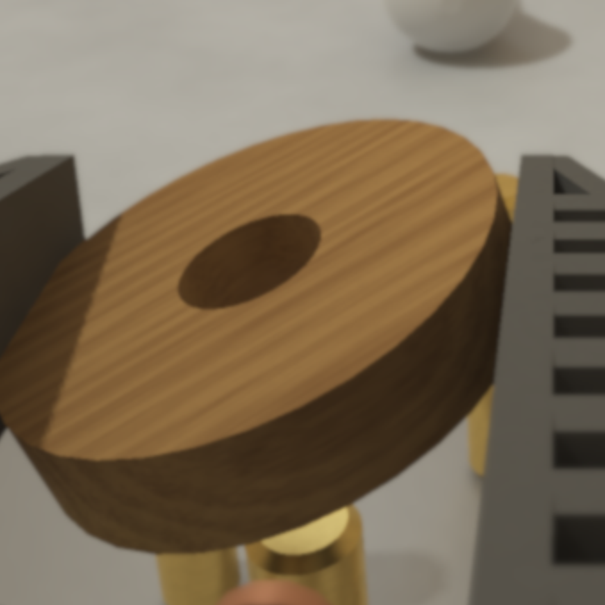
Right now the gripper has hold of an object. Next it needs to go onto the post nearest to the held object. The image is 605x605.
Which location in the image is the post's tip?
x=302, y=520
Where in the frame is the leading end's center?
x=293, y=348
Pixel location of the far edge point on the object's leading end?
x=279, y=227
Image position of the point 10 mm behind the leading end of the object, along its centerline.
x=254, y=267
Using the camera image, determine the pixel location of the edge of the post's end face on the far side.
x=299, y=490
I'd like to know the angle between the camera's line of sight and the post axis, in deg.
48 degrees
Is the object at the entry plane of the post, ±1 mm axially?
No
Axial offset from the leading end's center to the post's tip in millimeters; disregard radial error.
22 mm
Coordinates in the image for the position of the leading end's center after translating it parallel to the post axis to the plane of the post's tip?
x=311, y=525
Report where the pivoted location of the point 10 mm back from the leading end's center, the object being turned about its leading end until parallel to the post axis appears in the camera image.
x=285, y=258
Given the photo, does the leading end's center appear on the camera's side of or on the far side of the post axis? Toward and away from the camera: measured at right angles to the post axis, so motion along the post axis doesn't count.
Camera's side
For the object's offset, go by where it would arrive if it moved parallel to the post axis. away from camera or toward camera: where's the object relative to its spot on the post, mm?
toward camera, 1 mm
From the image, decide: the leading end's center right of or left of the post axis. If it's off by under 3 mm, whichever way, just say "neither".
neither
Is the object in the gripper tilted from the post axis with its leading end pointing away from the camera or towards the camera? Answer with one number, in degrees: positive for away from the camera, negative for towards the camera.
1
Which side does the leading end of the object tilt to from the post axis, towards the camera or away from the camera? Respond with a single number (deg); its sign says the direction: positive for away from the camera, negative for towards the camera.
1
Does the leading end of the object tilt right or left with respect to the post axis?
Right
